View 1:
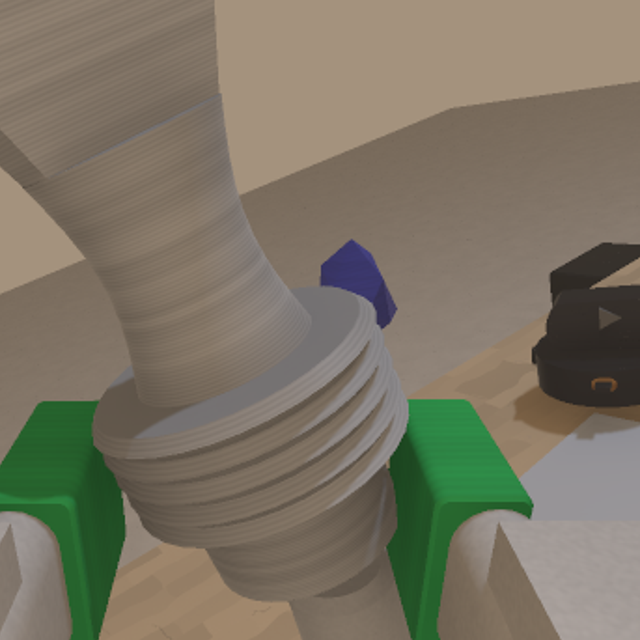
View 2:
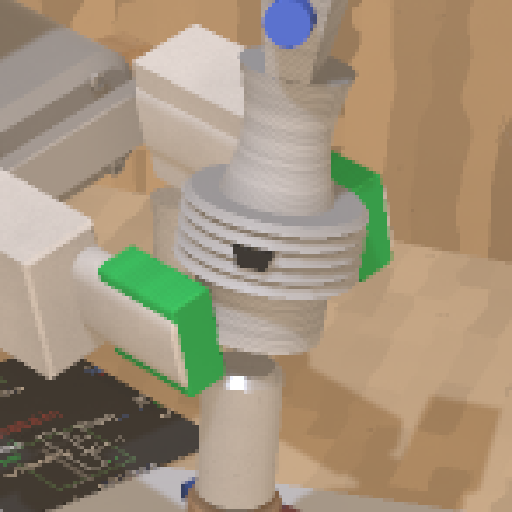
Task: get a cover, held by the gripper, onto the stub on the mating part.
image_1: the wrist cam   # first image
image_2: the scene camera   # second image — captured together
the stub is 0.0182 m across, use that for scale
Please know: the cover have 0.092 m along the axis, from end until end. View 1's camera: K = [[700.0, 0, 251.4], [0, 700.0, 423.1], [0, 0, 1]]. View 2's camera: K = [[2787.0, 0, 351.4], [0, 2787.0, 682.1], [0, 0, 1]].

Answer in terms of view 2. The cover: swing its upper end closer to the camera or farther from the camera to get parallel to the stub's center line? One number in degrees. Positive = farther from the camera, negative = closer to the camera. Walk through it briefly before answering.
If it were straight, the cover would be seen about 63° from end-on
It's seen about 68° from end-on
Its upper end leans 68 - 63 = 5° farther from the camera, so its bottom points closer to the camera
Answer: -5
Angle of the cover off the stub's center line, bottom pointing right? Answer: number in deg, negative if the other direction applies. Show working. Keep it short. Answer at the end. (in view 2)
Bottom at (255, 328)
50 mm back along its center line: (290, 112)
If it were straight, that would be at (271, 116)
The difference has a component of 19.1 px right
At about 4.7 px/mm, that's 19.1 / 4.7 = 4.1 mm
Its upper end leans asin(4.1 / 50) = 5° that way, so its bottom points left
Answer: -5
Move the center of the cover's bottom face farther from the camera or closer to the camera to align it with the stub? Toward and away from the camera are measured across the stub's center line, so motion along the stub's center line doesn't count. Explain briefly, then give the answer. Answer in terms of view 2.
View 2: bottom at (255, 328), stub at (243, 363)
View 1: bottom at (306, 530), stub at (336, 565)
Let g be the gap along the axis, d the offset away from view 2's camera, and s the offset to the right in view 2
s ≈ 2.0 mm
In view 2 it looks 8.0 mm out along the axis: 0.89 g + 0.46 d = 8.0
In view 1 it looks 6.3 mm out along the axis: 0.77 g - 0.42 d + 0.48 s = 6.3
Solving: g = 8.0 mm, d = 1.9 mm
Answer: closer
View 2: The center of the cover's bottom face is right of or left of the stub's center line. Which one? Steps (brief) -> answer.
Bottom at (255, 328), stub at (243, 363)
Gap along the axis ≈ 8.0 mm
Pushed straight on, it lands at (253, 360)
Its miss has a component of 9.2 px right
Scale that way ≈ 4.48 px/mm
Offset = 9.2 / 4.48 = 2.1 mm
Answer: right
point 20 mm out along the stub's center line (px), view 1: (305, 460)
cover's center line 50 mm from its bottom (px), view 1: (161, 224)
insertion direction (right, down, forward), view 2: [-0.08, 0.83, 0.56]
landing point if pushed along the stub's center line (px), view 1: (319, 569)
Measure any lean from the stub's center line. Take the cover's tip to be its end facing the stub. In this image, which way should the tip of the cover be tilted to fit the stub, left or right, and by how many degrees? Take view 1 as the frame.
Left, 7 degrees
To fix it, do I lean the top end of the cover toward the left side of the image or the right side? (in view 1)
Right side
